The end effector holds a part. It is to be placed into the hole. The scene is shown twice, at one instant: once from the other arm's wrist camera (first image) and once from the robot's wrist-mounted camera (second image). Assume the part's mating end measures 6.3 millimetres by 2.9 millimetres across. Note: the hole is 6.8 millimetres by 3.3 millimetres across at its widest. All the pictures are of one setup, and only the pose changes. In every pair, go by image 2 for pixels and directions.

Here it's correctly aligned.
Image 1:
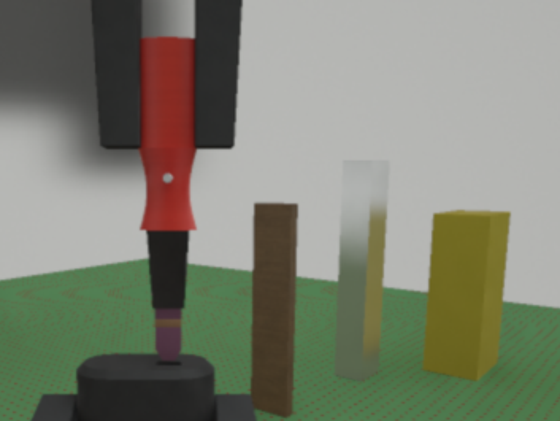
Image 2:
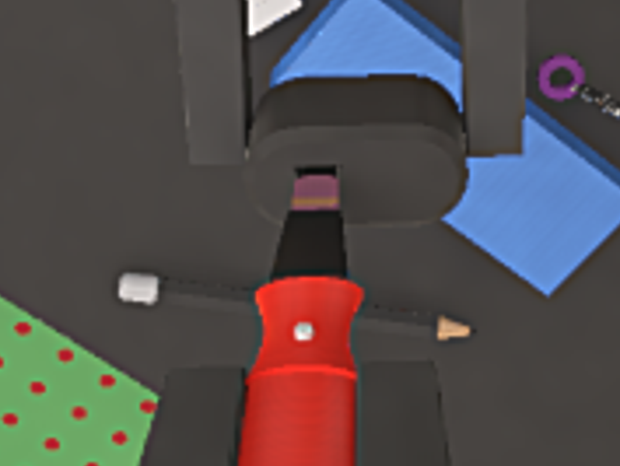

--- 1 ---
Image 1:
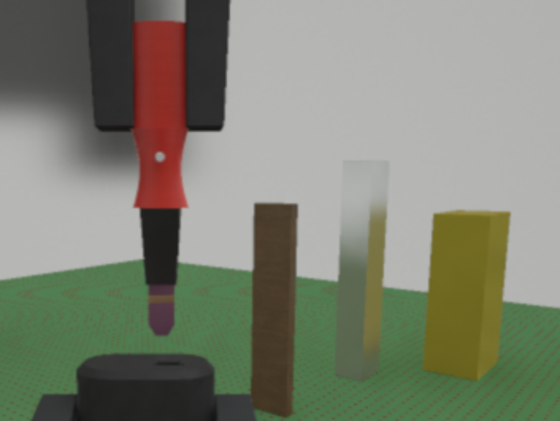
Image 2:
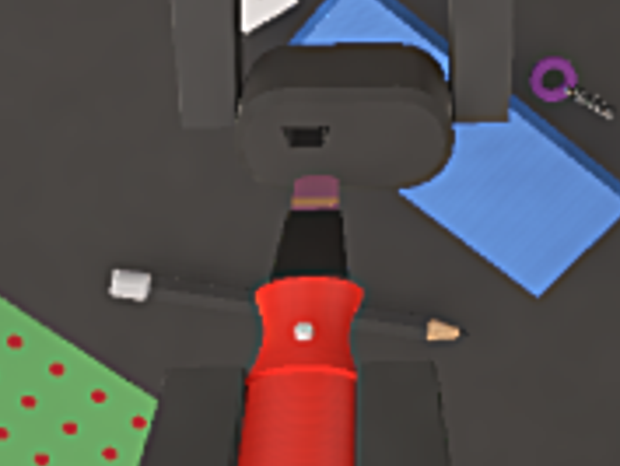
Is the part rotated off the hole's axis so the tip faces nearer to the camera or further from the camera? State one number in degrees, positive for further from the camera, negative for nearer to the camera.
-1
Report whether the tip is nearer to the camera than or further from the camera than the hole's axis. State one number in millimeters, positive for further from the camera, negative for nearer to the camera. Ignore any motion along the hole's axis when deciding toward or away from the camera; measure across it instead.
3.8
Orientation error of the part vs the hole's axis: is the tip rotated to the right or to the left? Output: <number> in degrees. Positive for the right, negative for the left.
0
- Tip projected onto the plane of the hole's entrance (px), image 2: x=319, y=162
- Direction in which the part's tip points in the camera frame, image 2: [-0.03, -0.43, 0.90]

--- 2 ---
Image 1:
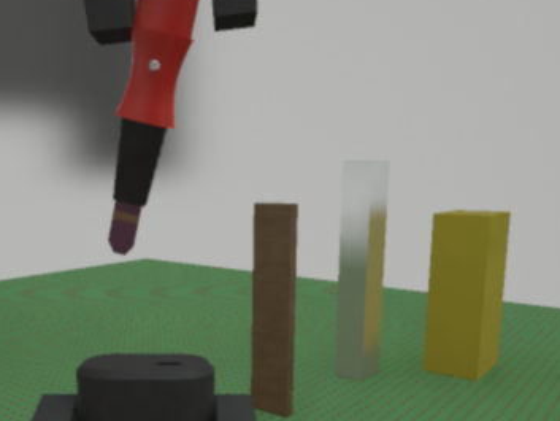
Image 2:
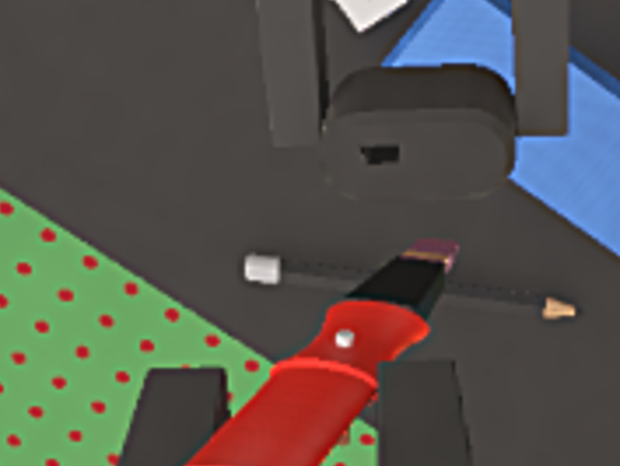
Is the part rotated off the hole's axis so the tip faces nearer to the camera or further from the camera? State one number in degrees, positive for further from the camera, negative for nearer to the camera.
10
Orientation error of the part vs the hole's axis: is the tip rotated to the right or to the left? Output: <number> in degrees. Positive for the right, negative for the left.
15
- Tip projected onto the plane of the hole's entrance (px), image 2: x=451, y=162
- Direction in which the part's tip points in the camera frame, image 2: [0.30, -0.24, 0.93]

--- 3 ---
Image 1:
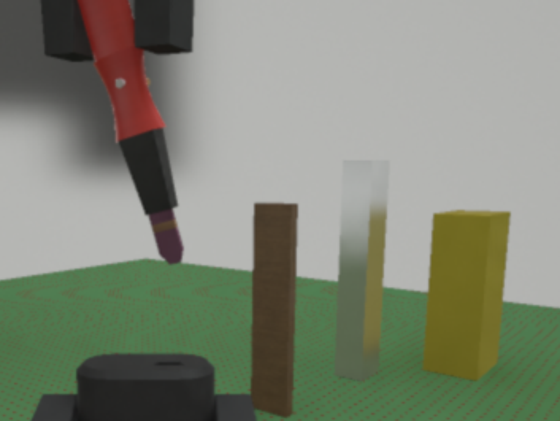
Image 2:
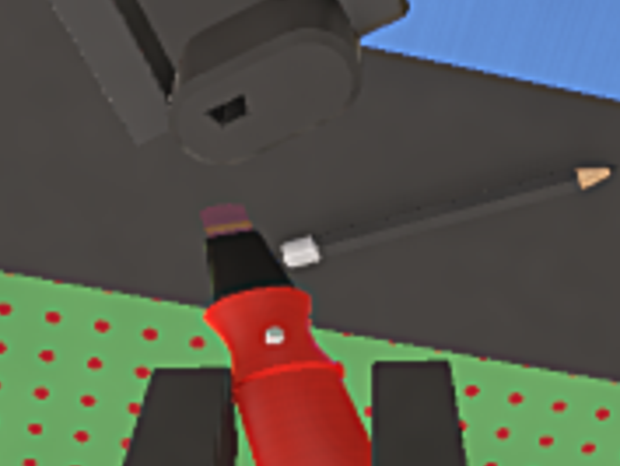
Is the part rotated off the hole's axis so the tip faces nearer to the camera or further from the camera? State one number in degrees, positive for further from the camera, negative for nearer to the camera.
10
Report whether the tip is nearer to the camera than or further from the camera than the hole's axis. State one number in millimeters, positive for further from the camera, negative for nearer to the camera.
3.6
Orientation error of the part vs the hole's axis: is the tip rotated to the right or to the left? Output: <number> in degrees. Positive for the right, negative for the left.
-12
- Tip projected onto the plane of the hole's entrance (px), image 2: x=229, y=131
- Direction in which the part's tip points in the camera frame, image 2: [-0.29, -0.34, 0.89]

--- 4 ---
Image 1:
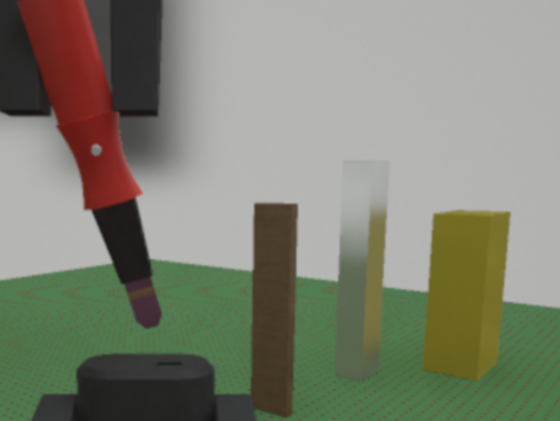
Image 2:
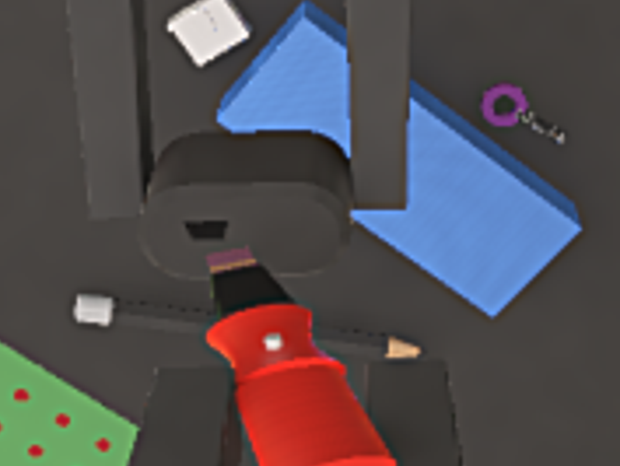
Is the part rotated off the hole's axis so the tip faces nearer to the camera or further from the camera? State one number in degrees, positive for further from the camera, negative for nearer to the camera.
16
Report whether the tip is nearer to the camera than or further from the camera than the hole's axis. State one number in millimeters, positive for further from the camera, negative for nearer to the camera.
-2.1
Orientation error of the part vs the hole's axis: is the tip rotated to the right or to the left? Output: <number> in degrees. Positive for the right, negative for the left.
-11
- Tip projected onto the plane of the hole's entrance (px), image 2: x=231, y=224
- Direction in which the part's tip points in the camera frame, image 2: [-0.28, -0.20, 0.94]

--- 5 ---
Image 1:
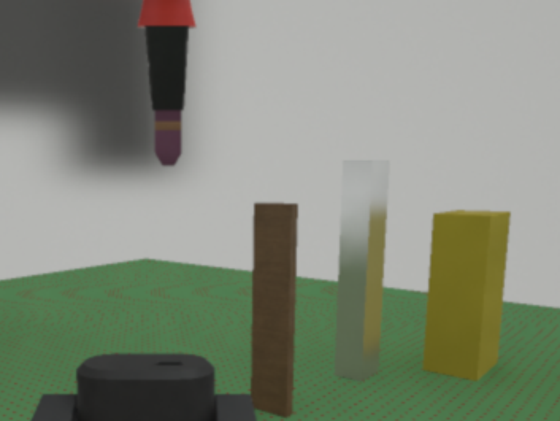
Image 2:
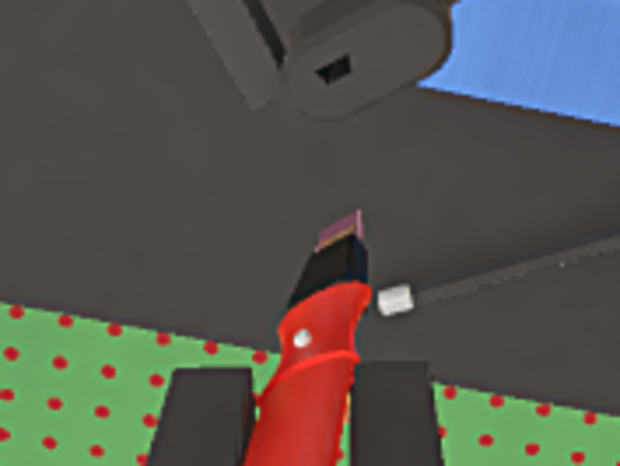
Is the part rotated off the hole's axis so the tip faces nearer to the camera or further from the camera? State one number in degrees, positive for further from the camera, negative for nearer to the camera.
5
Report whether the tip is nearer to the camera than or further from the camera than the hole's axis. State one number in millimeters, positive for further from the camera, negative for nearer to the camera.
6.1
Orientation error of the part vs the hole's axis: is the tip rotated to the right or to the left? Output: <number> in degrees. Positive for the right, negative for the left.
3
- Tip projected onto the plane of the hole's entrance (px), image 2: x=357, y=105
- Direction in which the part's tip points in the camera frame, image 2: [0.04, -0.30, 0.95]
